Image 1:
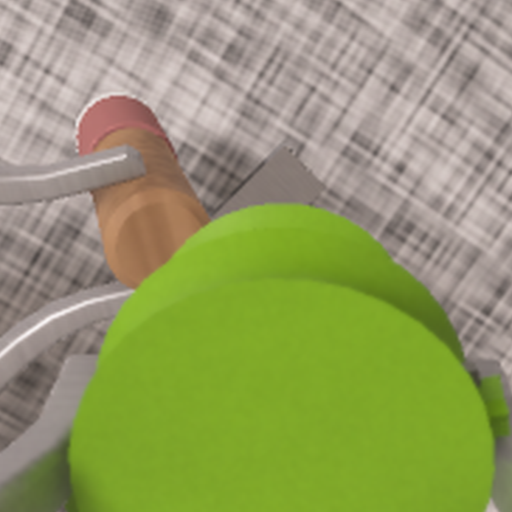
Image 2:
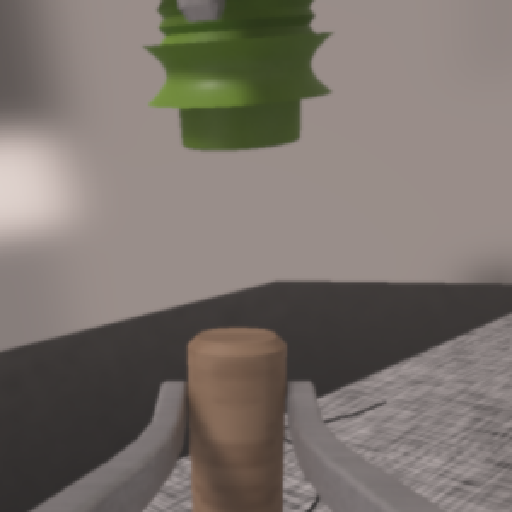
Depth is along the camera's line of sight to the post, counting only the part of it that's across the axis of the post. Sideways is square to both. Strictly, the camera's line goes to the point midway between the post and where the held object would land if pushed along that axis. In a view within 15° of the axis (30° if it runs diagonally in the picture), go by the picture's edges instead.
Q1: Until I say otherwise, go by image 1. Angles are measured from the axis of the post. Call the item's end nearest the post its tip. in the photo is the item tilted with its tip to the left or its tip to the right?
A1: right
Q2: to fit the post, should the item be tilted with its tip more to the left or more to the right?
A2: left
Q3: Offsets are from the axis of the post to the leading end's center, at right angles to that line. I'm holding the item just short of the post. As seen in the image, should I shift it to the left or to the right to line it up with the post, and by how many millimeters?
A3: To the left, 13.3 mm
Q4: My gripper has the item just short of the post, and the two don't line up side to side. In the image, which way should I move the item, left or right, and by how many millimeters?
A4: Left, 13.3 mm
